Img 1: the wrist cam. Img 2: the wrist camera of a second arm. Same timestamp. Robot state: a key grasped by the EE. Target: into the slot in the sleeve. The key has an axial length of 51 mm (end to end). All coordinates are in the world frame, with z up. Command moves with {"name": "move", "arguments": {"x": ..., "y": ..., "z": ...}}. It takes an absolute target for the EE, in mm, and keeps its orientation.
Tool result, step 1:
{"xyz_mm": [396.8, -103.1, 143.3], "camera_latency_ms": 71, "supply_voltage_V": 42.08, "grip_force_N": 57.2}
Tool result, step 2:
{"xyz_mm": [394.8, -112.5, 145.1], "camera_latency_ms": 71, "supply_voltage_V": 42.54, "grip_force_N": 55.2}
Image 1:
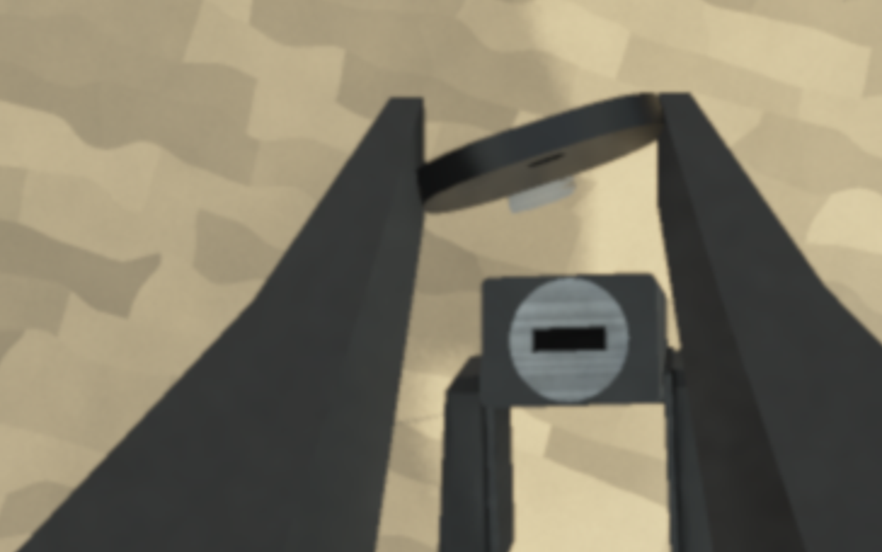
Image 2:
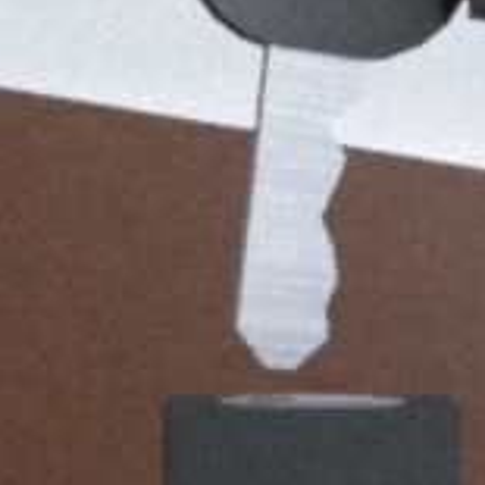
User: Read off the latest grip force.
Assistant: 55.2 N
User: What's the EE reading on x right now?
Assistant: 394.8
